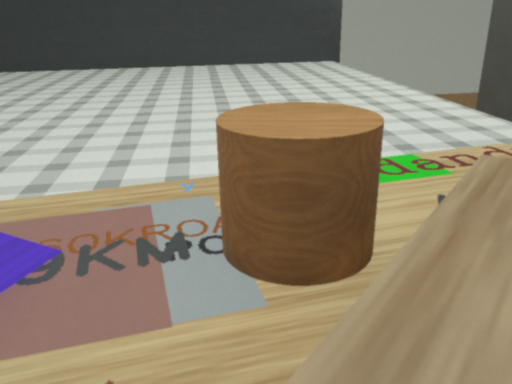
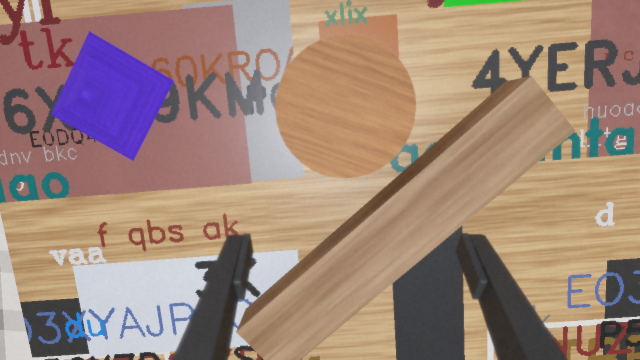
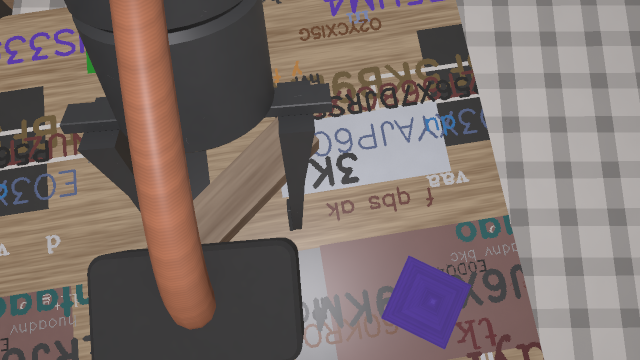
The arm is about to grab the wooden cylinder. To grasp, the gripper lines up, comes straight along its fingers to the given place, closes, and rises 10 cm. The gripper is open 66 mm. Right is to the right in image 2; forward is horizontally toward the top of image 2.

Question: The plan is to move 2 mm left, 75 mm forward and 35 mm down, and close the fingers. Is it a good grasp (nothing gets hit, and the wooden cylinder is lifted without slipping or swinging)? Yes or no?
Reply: No

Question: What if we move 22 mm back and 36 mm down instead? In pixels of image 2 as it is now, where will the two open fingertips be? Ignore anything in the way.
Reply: (269, 263) and (424, 263)

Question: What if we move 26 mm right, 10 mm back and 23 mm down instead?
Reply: (332, 248) and (503, 248)
